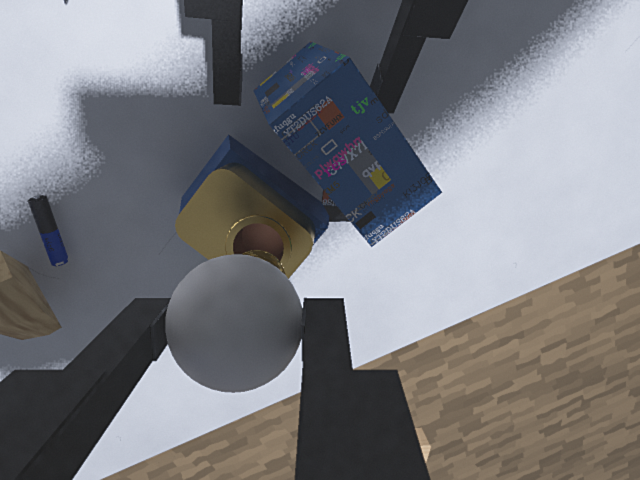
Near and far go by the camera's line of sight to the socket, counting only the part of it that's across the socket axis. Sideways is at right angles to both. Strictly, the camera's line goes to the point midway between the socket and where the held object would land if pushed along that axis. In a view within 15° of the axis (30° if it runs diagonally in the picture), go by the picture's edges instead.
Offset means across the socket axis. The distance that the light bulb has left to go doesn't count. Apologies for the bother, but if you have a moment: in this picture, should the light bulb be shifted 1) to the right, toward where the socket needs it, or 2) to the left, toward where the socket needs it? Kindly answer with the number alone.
2
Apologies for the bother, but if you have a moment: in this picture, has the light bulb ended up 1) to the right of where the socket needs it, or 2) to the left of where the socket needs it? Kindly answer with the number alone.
1
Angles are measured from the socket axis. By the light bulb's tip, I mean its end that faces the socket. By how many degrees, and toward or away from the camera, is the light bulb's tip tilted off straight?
3 degrees, away from the camera.
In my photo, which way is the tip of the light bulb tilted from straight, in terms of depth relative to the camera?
Away from the camera
